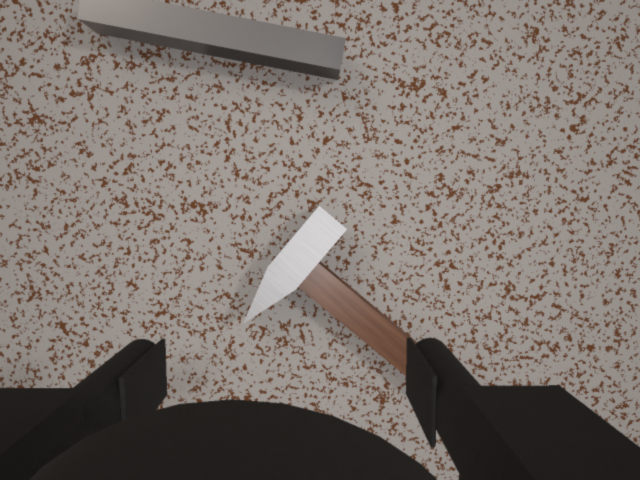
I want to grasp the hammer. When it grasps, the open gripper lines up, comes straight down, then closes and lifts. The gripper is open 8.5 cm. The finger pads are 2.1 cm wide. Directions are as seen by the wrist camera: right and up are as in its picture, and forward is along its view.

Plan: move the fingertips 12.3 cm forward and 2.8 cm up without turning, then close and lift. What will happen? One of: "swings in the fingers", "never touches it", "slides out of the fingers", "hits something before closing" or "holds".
holds

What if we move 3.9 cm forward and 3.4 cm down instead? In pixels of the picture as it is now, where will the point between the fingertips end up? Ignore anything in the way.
(294, 418)

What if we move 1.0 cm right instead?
(313, 366)

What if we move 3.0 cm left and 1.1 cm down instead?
(203, 396)

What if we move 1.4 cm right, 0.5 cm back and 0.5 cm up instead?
(325, 356)

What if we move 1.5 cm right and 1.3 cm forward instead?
(328, 356)

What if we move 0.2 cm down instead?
(286, 373)

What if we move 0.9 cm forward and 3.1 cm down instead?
(288, 443)

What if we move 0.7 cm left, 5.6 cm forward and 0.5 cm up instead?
(280, 324)
